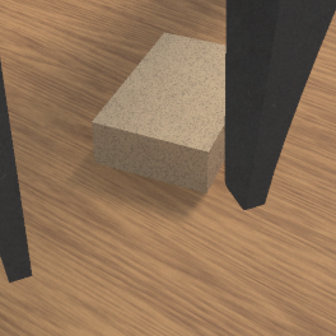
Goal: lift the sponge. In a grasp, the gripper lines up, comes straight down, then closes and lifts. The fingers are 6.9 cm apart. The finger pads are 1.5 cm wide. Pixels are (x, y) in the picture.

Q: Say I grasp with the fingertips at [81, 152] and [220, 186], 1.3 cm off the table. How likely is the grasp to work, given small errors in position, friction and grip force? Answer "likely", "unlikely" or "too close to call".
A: too close to call
